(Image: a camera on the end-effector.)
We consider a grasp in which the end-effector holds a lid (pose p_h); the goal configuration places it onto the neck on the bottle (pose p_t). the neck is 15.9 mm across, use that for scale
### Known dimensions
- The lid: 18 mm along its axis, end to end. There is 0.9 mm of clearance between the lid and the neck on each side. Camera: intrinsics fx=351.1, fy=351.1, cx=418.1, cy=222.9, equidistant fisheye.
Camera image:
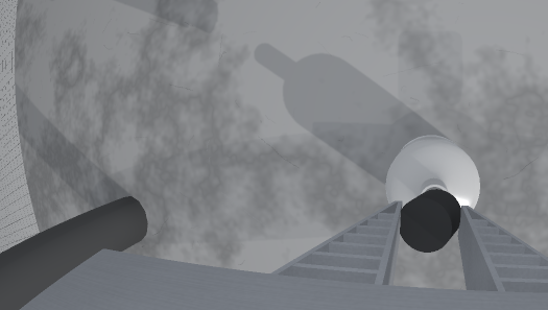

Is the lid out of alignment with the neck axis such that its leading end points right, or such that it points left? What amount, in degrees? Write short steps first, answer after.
Leading end at [437, 214]
10 mm back along its center line: [430, 220]
If it were straight, that would be at [438, 220]
The difference has a component of 7.8 px left
At about 2.44 px/mm, that's 7.8 / 2.44 = 3.2 mm
Its rear end leans asin(3.2 / 10) = 19° that way, so its leading end points right
So: Right, 19°

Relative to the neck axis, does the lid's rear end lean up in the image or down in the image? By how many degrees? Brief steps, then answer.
Leading end at [437, 214]
10 mm back along its center line: [430, 220]
If it were straight, that would be at [438, 220]
The difference has a component of 0.1 px up in the image
At about 2.34 px/mm, that's 0.1 / 2.34 = 0.0 mm
Its rear end leans asin(0.0 / 10) = 0° that way
So: 0°

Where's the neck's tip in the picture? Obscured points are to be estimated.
[434, 199]

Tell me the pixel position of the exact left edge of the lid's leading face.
[413, 211]

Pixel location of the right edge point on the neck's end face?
[449, 199]

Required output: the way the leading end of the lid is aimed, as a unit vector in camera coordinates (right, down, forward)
[0.33, -0.27, 0.90]

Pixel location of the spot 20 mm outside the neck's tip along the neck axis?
[436, 208]

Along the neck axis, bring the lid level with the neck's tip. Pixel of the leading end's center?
[435, 198]
